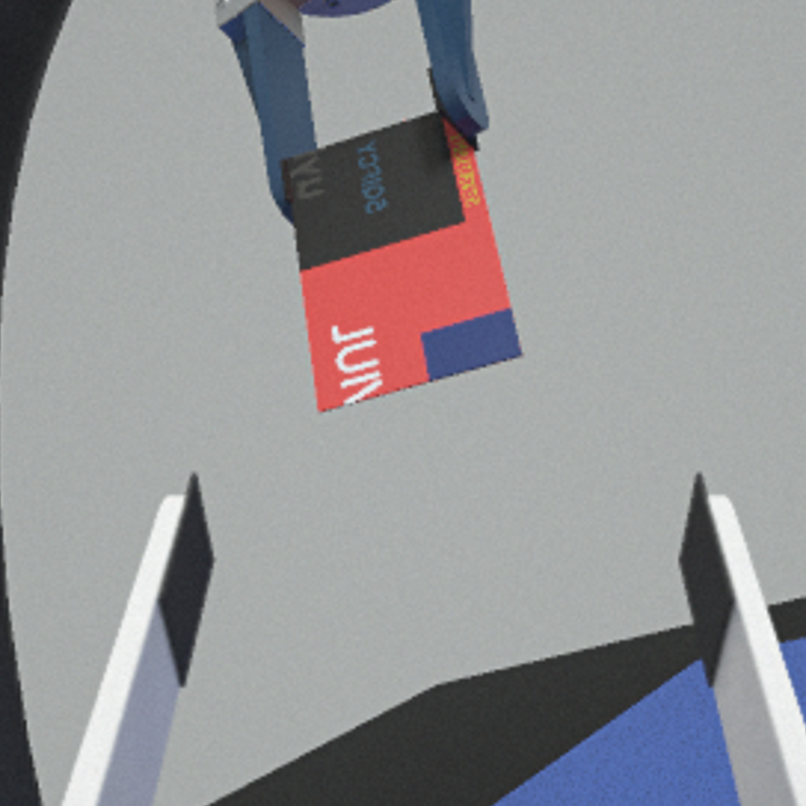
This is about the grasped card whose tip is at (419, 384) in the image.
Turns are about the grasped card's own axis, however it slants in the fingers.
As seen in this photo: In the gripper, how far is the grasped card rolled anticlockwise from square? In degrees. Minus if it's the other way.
-17.7
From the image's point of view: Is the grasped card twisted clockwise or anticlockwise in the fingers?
clockwise
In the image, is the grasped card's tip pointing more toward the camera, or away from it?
toward
